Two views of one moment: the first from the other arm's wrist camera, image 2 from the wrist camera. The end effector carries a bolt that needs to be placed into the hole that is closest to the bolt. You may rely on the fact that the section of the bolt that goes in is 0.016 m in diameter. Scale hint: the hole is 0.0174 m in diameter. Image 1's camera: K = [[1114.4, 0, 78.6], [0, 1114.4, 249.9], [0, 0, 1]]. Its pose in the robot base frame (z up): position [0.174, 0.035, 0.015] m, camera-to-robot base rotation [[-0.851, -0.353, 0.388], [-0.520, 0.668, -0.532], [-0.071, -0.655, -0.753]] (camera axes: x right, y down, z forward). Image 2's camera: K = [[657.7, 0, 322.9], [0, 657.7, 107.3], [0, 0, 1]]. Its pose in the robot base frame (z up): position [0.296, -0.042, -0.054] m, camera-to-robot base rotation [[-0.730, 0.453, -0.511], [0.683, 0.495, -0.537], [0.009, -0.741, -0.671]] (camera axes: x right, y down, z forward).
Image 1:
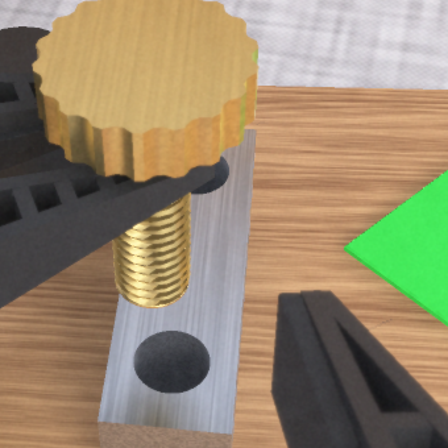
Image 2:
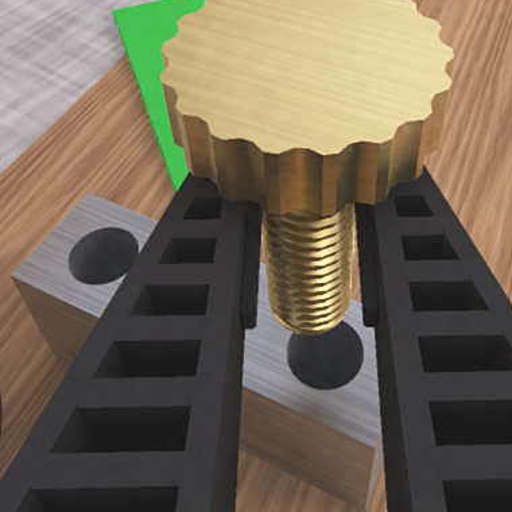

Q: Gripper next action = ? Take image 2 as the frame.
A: Shift the bolt 3 mm right and 3 mm away from the camera. Then push it straight in.
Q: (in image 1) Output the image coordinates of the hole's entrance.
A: [171, 361]
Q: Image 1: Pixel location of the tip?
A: [152, 280]
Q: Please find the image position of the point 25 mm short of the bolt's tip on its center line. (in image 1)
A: [149, 198]
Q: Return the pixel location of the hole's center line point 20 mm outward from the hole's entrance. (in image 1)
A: [170, 306]
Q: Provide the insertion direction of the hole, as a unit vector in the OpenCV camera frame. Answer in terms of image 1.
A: [0.07, 0.65, 0.75]
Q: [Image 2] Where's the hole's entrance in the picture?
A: [325, 351]
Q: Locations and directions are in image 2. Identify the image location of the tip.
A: [309, 299]
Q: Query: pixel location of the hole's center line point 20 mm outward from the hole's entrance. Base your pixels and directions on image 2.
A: [326, 303]
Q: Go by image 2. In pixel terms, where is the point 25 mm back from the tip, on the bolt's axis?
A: [308, 218]
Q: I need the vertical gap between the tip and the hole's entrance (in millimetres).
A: 26
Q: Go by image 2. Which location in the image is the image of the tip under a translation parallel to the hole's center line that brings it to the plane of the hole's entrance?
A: [310, 364]
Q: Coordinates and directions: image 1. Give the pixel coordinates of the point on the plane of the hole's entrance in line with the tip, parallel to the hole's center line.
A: [155, 353]
